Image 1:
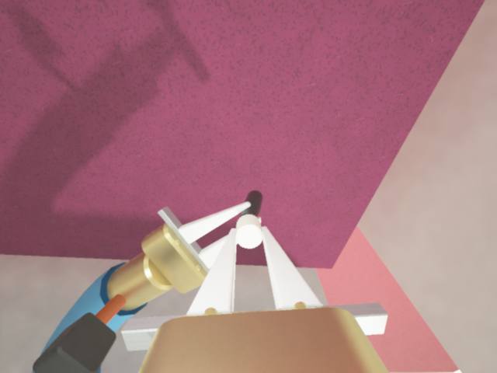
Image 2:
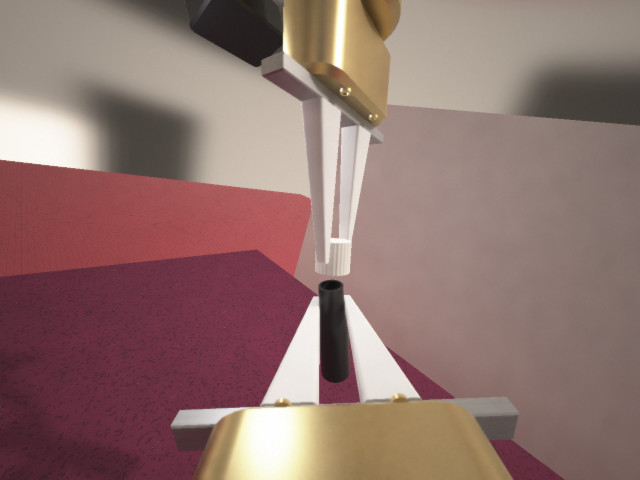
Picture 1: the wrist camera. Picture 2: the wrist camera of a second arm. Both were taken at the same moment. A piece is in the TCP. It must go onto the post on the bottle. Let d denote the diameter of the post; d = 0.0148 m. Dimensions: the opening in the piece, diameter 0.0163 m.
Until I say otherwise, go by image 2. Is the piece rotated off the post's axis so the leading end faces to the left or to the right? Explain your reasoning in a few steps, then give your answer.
Leading end at [332, 271]
10 mm back along its center line: [333, 254]
If it were straight, that would be at [331, 254]
The difference has a component of 1.8 px to the right
At about 1.75 px/mm, that's 1.8 / 1.75 = 1.0 mm
Its rear end leans asin(1.0 / 10) = 6° that way, so its leading end points to the left
Final answer: left
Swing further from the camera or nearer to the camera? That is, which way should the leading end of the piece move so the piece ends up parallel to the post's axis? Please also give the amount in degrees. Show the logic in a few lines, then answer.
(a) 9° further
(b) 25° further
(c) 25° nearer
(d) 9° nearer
If it were straight, the piece would be seen about 66° from end-on
It's seen about 75° from end-on
Its rear end leans 75 - 66 = 9° further from the camera, so its leading end points nearer to the camera
Final answer: a
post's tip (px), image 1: [247, 221]
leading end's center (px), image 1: [248, 225]
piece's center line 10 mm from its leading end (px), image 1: [249, 231]
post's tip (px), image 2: [330, 284]
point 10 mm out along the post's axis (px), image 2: [330, 269]
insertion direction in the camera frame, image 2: [0.06, 0.96, 0.29]
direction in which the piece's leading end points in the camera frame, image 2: [-0.04, 0.99, 0.15]
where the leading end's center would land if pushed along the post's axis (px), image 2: [332, 283]
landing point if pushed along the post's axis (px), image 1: [249, 221]
